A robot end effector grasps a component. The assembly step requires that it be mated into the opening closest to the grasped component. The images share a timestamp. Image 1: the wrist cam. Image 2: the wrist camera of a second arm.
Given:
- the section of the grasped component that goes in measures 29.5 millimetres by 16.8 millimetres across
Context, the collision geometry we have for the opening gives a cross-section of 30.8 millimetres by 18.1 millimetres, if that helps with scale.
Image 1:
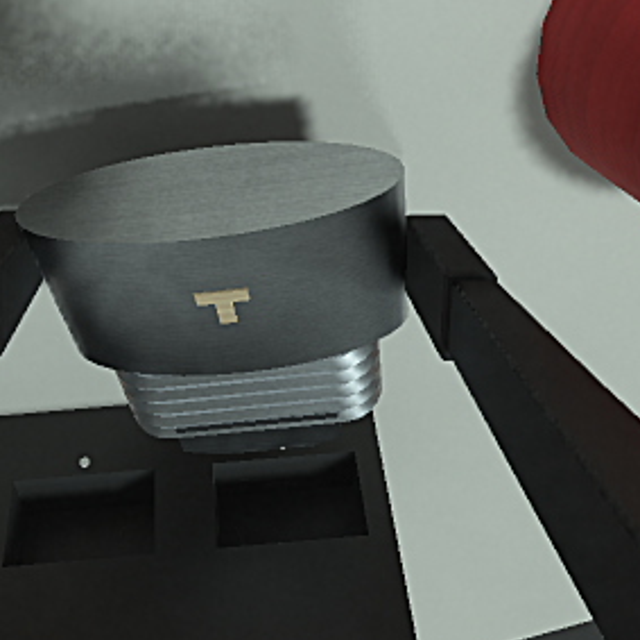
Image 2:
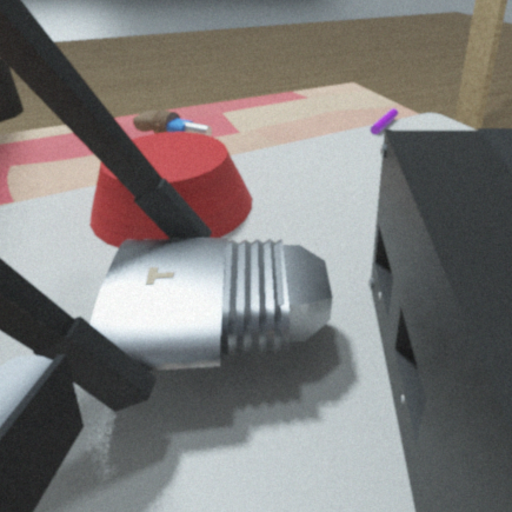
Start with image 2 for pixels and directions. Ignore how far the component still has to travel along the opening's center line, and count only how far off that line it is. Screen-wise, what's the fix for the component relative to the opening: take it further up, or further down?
Take it further up on the screen.
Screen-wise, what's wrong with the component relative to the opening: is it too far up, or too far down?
It's too far down on the screen.
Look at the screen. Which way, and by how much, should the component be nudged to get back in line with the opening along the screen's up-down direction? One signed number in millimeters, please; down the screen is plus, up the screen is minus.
-6.5 mm
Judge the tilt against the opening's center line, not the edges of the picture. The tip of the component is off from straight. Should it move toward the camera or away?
toward
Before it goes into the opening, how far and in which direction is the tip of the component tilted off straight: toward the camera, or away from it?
5° away from the camera
